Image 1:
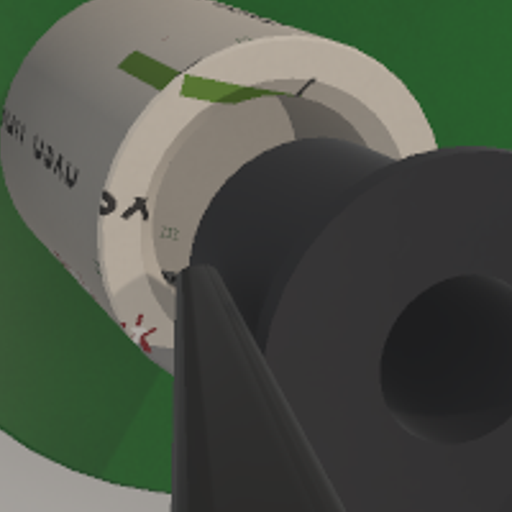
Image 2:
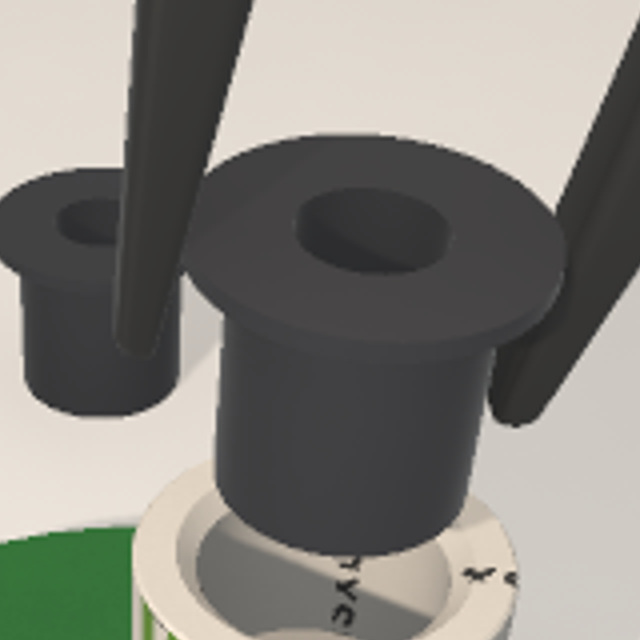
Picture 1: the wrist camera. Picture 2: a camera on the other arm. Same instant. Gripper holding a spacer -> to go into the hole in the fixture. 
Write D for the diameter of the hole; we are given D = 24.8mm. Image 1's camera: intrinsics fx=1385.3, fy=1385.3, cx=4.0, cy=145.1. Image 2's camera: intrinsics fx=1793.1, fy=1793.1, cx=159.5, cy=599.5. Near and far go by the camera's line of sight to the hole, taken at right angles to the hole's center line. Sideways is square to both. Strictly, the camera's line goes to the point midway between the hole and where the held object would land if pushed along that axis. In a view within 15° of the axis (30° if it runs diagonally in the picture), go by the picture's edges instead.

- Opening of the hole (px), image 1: [277, 221]
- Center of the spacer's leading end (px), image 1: [309, 262]
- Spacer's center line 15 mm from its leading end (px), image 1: [388, 313]
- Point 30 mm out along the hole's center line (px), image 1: [441, 328]
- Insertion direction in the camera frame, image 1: [-0.24, -0.23, 0.94]
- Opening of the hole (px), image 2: [325, 553]
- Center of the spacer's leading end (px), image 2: [340, 472]
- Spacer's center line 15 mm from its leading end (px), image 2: [357, 340]
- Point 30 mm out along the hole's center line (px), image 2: [352, 284]
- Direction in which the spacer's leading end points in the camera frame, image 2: [-0.03, 0.72, 0.69]
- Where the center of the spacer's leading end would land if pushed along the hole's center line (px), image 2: [332, 544]
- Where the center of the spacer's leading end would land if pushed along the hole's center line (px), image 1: [269, 235]
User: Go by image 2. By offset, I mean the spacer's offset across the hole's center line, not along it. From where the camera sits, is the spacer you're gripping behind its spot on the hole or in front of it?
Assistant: Behind
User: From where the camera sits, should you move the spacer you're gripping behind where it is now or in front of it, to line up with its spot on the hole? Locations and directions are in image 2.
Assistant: In front
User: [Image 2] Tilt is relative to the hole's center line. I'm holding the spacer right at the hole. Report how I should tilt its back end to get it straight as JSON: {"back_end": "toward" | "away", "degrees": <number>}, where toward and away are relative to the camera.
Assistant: {"back_end": "away", "degrees": 2}
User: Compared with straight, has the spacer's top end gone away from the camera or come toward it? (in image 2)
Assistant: Toward
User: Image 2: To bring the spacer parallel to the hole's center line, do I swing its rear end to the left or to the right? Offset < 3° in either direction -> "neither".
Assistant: neither
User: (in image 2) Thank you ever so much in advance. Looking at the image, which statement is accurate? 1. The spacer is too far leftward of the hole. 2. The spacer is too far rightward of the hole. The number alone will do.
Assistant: 2
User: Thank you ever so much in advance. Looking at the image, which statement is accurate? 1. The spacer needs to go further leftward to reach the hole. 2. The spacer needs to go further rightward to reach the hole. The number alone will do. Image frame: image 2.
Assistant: 1
